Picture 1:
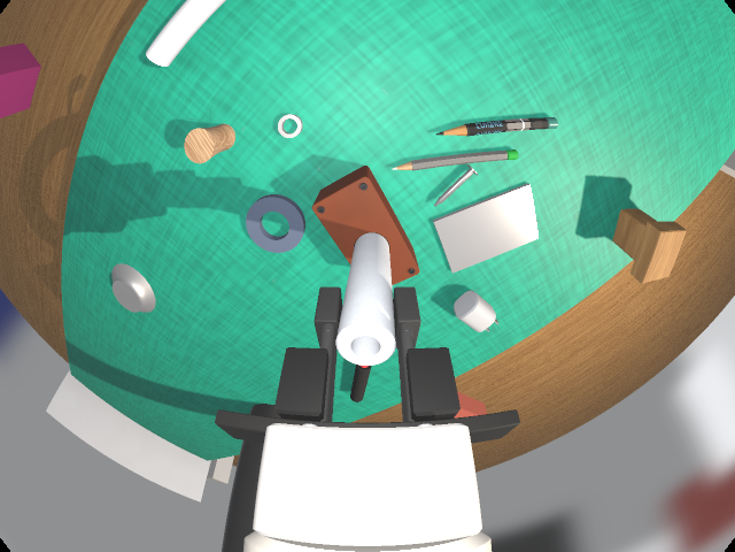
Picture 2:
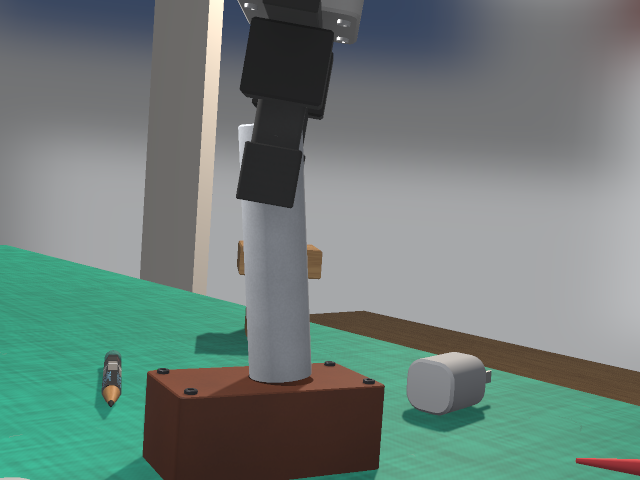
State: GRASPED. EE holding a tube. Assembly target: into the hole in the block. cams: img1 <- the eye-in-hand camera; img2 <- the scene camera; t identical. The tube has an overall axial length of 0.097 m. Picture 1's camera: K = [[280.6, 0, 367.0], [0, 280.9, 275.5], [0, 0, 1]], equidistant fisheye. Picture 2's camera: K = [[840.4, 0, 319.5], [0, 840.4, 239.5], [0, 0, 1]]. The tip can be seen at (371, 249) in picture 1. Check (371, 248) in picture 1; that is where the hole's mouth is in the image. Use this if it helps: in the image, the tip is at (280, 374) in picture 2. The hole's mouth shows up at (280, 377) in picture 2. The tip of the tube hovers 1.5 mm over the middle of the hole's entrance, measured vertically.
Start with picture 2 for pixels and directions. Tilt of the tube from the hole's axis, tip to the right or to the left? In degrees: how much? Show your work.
Tip at (280, 374)
50 mm back along its center line: (275, 247)
If it were straight, that would be at (288, 247)
The difference has a component of 13.5 px to the left
At about 2.59 px/mm, that's 13.5 / 2.59 = 5.2 mm
Its back end leans asin(5.2 / 50) = 6° that way, so its tip points to the right
Answer: right, 6°
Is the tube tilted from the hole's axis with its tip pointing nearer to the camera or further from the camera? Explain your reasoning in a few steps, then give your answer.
If it were straight, the tube would be seen about 77° from end-on
It's seen about 75° from end-on
Its back end leans 77 - 75 = 2° nearer to the camera, so its tip points further from the camera
Answer: further
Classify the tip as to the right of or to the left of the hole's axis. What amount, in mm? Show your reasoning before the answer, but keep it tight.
Tip at (280, 374), hole at (280, 377)
Gap along the axis ≈ 1.5 mm
Pushed straight in, it lands at (280, 377)
Its miss has a component of 0.6 px to the left
Scale that way ≈ 2.55 px/mm
Offset = 0.6 / 2.55 = 0.2 mm
Answer: left, 0.2 mm
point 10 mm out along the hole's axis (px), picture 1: (371, 255)
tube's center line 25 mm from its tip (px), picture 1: (370, 265)
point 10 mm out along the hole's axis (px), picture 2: (282, 352)
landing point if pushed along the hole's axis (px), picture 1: (371, 248)
